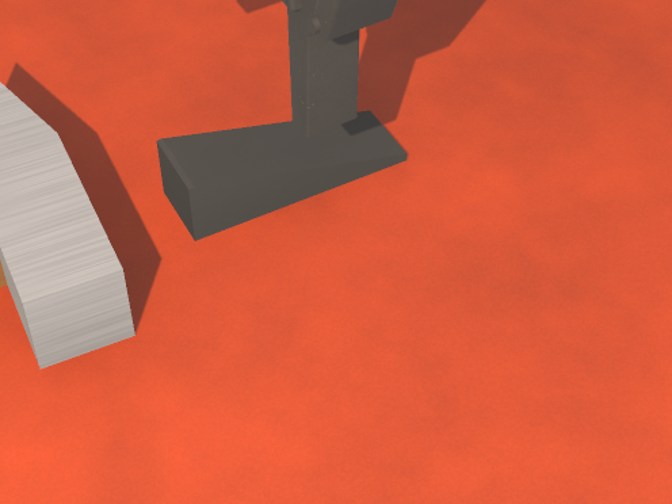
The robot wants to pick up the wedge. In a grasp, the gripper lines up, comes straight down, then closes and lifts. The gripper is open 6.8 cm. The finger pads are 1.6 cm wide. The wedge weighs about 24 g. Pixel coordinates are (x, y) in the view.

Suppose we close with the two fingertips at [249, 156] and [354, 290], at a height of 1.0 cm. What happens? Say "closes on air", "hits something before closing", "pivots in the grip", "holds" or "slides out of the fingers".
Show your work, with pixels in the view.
Way in: a finger hits the wedge at [215, 132].
Answer: hits something before closing
